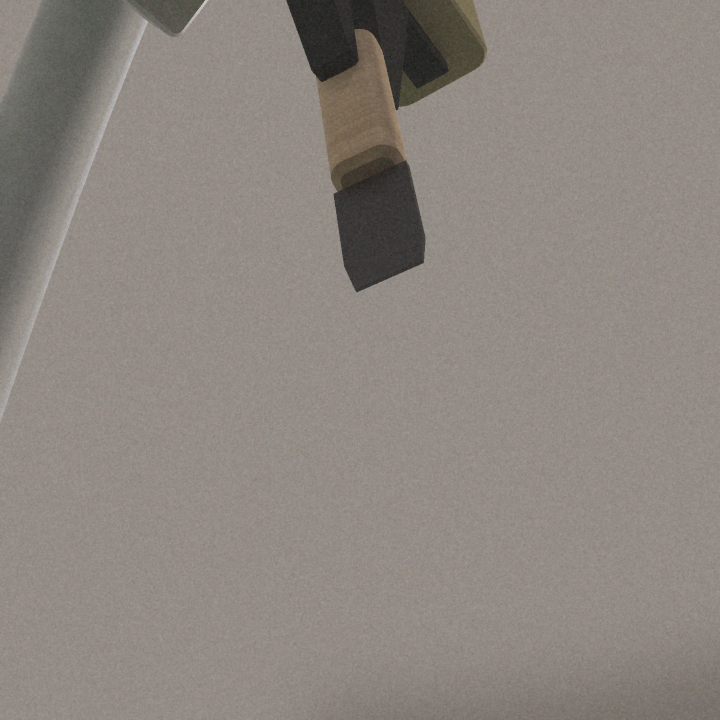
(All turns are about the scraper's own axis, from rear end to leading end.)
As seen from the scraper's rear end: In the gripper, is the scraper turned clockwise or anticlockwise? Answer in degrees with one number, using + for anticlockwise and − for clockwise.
6
